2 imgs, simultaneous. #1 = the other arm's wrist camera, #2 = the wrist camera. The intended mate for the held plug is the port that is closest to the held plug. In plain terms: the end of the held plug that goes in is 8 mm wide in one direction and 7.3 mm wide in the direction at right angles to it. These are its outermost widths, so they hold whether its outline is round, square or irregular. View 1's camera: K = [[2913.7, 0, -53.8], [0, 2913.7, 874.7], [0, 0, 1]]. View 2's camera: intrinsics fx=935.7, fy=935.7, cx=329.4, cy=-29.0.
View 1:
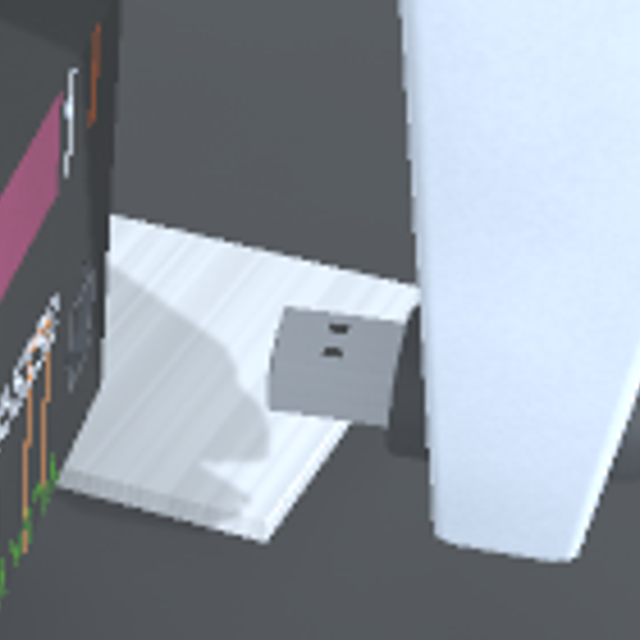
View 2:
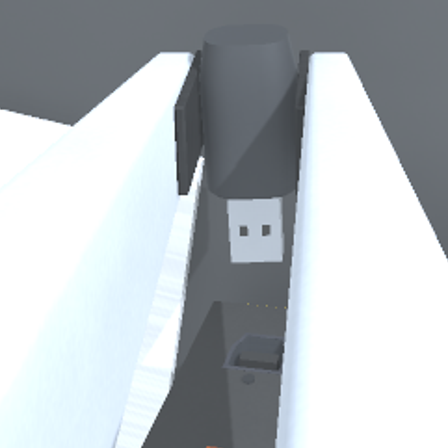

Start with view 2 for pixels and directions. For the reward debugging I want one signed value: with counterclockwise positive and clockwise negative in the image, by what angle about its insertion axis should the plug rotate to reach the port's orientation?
-10°

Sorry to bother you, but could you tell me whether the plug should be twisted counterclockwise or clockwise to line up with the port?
Clockwise

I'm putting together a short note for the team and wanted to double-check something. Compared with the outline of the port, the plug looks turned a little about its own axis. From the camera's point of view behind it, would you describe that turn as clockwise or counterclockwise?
Counterclockwise
